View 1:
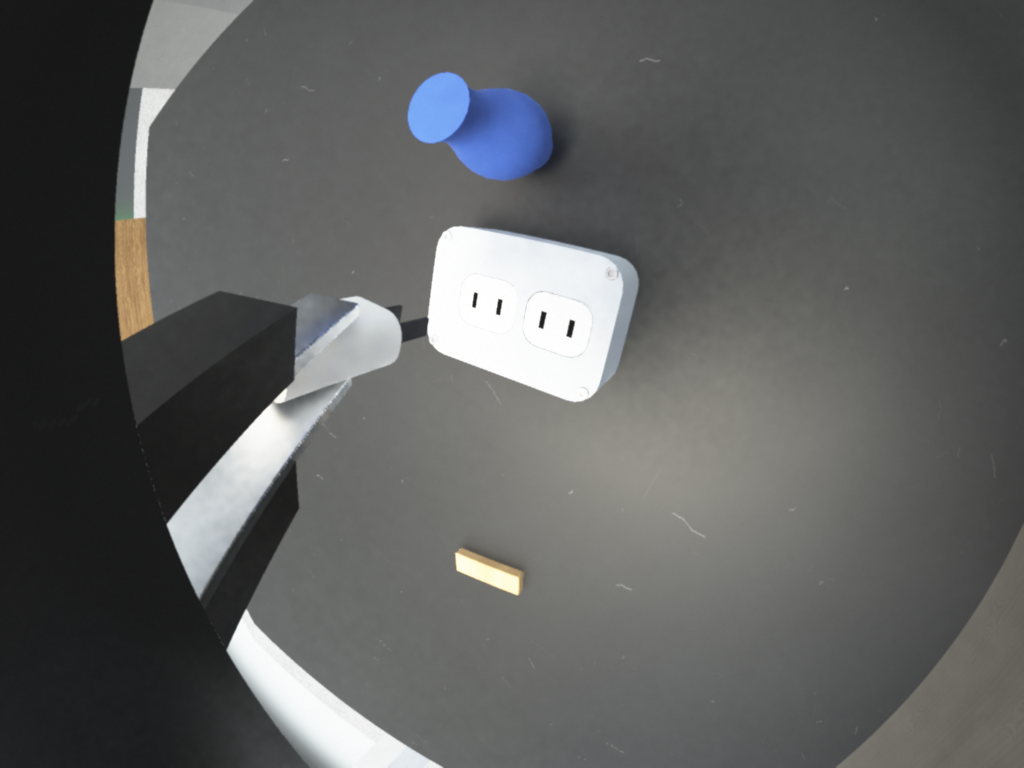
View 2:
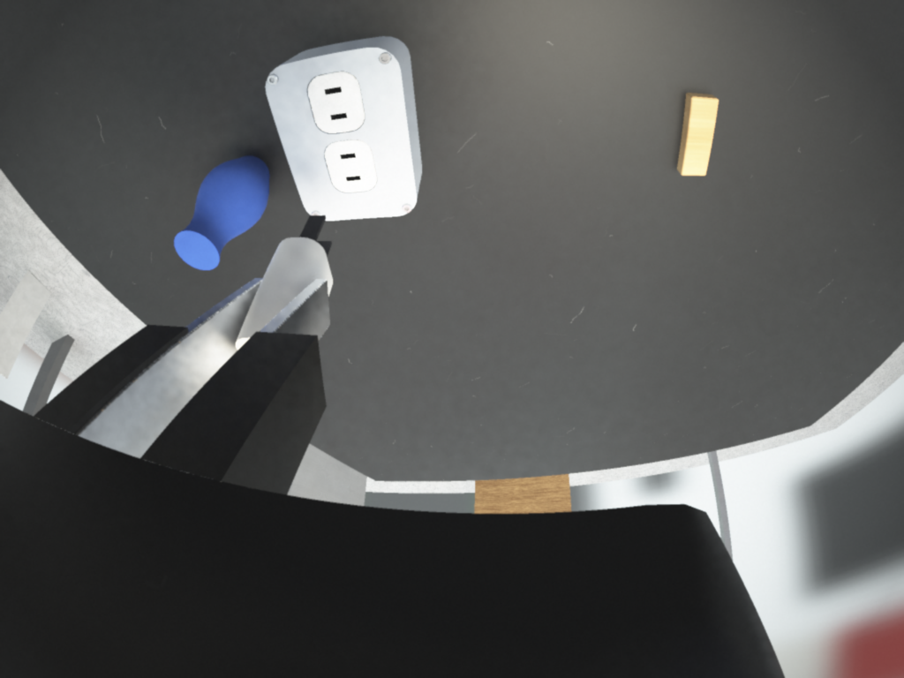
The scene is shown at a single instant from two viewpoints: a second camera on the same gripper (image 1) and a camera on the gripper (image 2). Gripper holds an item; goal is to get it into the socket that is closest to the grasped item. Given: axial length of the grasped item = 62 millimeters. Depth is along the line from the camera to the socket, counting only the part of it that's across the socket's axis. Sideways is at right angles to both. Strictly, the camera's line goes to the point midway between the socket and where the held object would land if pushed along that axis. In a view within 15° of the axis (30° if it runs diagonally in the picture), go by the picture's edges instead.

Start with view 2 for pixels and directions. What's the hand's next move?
Twist the item 6 deg counterclockwise, as seen from its rear end. Then push it straight in.
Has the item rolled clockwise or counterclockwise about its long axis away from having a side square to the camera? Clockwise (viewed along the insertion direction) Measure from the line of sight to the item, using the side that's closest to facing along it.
counterclockwise
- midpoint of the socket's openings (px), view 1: [486, 303]
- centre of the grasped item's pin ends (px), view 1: [413, 319]
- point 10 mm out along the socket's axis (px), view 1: [474, 306]
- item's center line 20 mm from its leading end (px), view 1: [370, 329]
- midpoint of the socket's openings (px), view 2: [350, 167]
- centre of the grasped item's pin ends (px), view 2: [321, 229]
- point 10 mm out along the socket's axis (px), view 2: [345, 178]
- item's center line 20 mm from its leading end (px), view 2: [306, 265]
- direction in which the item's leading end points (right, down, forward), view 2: [0.03, -0.82, 0.57]
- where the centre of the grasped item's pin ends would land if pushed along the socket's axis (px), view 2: [350, 167]
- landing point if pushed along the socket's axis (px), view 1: [487, 303]
